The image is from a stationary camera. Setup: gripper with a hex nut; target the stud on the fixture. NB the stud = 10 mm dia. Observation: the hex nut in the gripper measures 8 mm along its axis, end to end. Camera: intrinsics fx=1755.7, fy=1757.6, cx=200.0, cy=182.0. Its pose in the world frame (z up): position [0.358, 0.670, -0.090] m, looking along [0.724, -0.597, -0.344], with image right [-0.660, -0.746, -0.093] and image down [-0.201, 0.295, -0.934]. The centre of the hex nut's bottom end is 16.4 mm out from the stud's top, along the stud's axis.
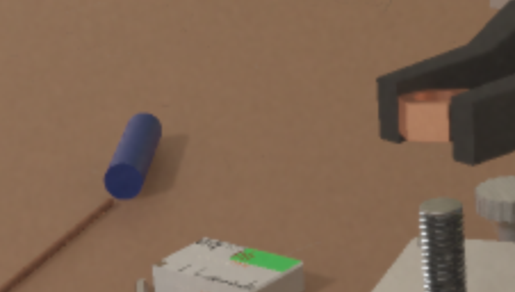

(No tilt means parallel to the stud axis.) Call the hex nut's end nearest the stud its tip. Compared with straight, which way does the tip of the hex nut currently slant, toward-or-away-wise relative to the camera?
Toward the camera

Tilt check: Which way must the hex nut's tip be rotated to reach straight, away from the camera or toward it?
The tip must be rotated 7.1° away from the camera.

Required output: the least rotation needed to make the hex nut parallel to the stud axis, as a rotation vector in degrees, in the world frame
[-6, -4, 0]

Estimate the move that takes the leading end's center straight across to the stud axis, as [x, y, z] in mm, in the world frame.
[0.1, 0.6, 0.0]

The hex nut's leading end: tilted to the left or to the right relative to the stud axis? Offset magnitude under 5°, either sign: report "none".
none

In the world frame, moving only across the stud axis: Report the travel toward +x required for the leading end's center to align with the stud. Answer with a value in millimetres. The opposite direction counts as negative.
0.1
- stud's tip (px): (440, 205)
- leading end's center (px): (439, 134)
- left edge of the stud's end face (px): (419, 206)
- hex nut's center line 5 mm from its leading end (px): (438, 112)
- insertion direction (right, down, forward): [0.09, 0.93, 0.34]
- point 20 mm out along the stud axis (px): (436, 119)
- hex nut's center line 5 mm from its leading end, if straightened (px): (438, 112)
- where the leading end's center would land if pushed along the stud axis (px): (443, 204)
